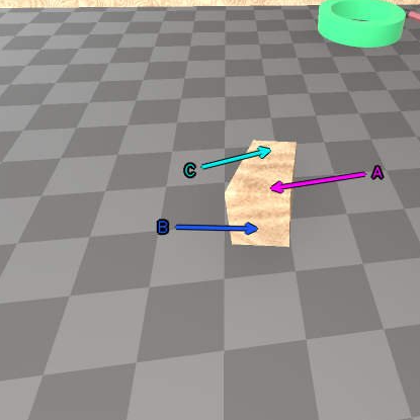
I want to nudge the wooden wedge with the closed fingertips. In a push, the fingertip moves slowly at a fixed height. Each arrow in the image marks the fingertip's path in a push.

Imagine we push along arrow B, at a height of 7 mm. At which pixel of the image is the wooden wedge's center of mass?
(266, 187)

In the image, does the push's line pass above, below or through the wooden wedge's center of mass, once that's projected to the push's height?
Below it

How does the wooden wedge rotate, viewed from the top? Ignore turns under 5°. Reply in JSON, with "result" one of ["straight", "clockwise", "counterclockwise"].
{"result": "counterclockwise"}
